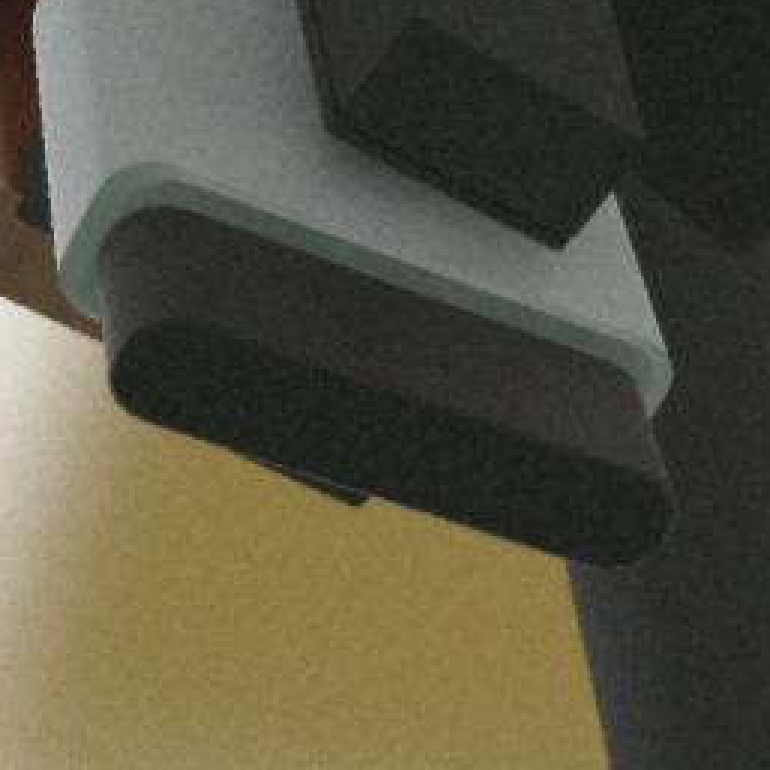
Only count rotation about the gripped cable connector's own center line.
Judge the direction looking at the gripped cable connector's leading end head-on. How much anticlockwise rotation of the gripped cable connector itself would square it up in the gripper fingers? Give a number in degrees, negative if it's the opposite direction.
-6.9
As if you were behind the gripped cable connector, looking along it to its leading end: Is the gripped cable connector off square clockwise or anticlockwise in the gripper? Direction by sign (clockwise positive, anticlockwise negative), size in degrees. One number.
6.9
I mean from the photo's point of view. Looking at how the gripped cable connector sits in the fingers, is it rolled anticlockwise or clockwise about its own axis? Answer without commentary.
Anticlockwise
